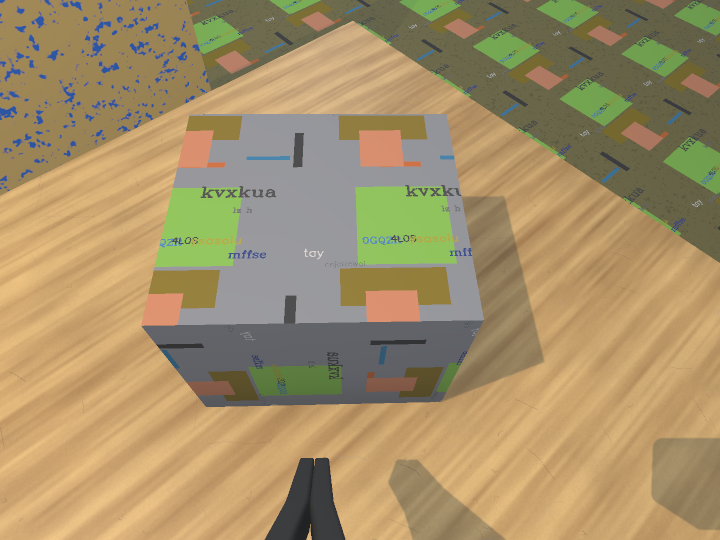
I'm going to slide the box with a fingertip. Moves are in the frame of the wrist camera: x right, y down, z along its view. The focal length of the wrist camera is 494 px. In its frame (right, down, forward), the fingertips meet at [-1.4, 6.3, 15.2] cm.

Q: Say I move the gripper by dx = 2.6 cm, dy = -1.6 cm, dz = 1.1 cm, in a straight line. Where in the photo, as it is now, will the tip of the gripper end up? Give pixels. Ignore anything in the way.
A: [395, 411]

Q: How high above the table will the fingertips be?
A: 6.1 cm

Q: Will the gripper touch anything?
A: No

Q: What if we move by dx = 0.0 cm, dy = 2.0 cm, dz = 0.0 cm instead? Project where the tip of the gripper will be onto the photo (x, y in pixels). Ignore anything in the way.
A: [314, 539]
